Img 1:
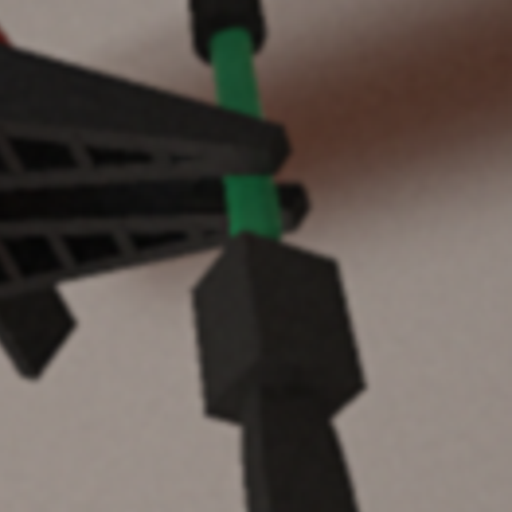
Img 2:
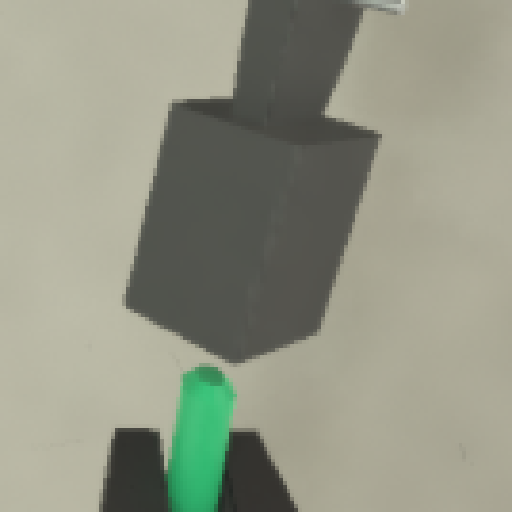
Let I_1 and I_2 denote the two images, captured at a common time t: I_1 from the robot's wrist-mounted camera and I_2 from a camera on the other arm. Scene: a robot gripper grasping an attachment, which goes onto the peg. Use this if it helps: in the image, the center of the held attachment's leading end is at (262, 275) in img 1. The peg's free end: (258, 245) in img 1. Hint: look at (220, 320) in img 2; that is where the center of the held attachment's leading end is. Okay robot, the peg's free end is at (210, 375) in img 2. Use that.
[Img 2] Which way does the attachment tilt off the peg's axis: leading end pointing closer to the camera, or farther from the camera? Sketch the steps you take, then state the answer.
If it were straight, the attachment would be seen about 66° from end-on
It's seen about 68° from end-on
Its rear end leans 68 - 66 = 2° farther from the camera, so its leading end points closer to the camera
Final answer: Closer

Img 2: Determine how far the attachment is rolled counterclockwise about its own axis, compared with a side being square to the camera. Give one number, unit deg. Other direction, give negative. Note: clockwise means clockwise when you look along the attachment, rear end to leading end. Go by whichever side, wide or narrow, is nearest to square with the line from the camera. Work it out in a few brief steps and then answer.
Across its leading end, its midline runs from (165, 292) to (280, 350)
Square to the camera, that would run from (152, 301) to (290, 340)
So it's rolled about 28° clockwise
Final answer: -28

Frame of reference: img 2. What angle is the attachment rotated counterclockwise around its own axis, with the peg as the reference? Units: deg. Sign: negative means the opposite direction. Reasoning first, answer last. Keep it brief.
Across its leading end, its midline runs from (165, 292) to (280, 350)
Matched to the peg, that would run from (151, 307) to (289, 332)
So it's rolled about 43° clockwise
Final answer: -43
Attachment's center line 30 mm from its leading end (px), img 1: (293, 456)
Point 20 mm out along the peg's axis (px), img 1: (272, 345)
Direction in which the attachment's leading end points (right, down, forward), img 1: [0.01, -0.80, 0.60]
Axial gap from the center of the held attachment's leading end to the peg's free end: 6.4 mm
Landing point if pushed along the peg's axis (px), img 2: (211, 375)
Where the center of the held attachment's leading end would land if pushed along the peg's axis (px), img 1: (258, 245)
